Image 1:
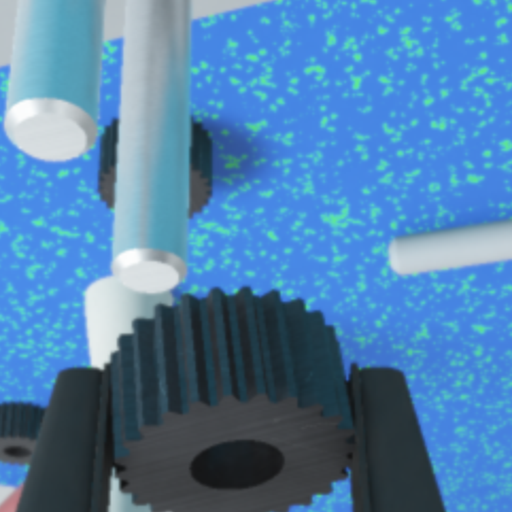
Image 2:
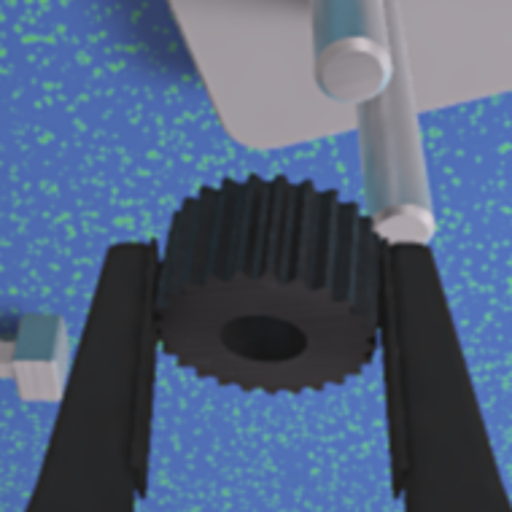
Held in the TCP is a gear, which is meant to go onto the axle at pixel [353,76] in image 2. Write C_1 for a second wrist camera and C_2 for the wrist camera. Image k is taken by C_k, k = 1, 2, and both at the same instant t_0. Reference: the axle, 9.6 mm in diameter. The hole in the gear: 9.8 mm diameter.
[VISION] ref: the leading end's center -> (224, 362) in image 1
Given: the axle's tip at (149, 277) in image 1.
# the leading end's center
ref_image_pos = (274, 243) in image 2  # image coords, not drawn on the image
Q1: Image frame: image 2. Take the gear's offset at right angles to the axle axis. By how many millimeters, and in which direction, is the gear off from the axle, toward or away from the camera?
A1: 10.5 mm away from the camera
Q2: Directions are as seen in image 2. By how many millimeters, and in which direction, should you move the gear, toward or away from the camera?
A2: 10.5 mm toward the camera
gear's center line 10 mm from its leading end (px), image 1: (234, 438)
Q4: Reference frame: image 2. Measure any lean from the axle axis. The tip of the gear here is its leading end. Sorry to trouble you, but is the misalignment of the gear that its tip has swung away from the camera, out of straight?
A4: No
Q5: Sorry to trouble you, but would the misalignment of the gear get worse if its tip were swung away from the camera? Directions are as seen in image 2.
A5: No
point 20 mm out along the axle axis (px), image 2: (363, 182)
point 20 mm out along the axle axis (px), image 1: (144, 420)
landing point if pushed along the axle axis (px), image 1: (224, 225)
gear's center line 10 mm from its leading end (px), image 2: (266, 314)
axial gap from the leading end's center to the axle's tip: 18.1 mm
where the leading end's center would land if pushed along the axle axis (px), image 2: (274, 147)
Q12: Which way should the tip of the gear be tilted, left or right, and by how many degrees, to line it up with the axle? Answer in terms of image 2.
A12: Left, 6 degrees
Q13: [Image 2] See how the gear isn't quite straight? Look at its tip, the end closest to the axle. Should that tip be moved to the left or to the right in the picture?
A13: Left
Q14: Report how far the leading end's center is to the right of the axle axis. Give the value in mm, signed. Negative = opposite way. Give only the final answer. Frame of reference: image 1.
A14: 9.0
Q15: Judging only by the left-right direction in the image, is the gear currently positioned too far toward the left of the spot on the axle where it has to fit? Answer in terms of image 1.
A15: No
